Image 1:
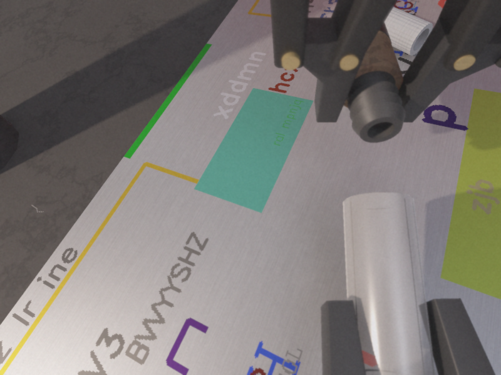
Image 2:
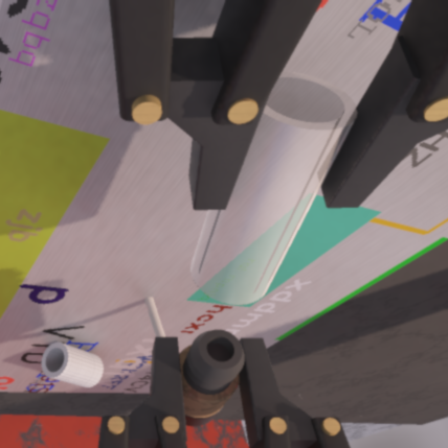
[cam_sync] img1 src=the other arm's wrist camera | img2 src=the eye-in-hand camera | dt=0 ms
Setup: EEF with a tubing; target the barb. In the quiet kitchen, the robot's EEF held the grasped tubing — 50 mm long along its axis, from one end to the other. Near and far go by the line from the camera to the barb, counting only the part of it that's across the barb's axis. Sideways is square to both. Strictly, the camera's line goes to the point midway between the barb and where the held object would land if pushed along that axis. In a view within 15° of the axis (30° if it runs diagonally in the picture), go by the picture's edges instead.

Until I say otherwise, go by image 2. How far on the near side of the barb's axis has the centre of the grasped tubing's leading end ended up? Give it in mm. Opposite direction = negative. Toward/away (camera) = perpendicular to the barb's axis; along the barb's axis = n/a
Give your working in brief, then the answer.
Image 2: leading end at x=229, y=275, barb at x=220, y=348
Image 1: leading end at x=376, y=201, barb at x=380, y=130
Let g be the gap along the axis, d the offset away from image 2's camera, and s the offset to the right in image 2
s ≈ -7.2 mm
In image 2 it looks 18.3 mm out along the axis: 0.46 g + 0.89 d + 0.05 s = 18.3
In image 1 it looks 21.5 mm out along the axis: 0.81 g + 0.3 d - 0.5 s = 21.5
Solving: g = 17.7 mm, d = 11.8 mm
Final answer: -11.8
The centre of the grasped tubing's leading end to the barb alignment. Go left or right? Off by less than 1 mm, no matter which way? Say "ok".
right
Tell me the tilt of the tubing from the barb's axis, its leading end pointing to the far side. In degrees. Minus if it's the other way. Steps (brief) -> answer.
Leading end at x=229, y=275
30 mm back along its center line: x=266, y=184
If it were straight, that would be at x=263, y=201
The difference has a component of 19.4 px to the far side
At about 3.49 px/mm, that's 19.4 / 3.49 = 5.6 mm
Its rear end leans asin(5.6 / 30) = 11° that way, so its leading end points to the near side
Final answer: -11
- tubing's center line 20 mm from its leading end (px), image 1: x=382, y=265
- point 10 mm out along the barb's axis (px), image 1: x=387, y=157
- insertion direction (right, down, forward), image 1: [0.00, -0.87, 0.48]
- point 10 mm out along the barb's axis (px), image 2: x=229, y=334
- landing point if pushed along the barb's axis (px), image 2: x=214, y=306
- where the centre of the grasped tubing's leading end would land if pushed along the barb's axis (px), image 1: x=366, y=156
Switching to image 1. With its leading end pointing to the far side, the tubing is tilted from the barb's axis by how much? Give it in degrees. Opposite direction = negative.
-8
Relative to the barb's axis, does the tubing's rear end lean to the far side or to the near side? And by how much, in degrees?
8° to the far side
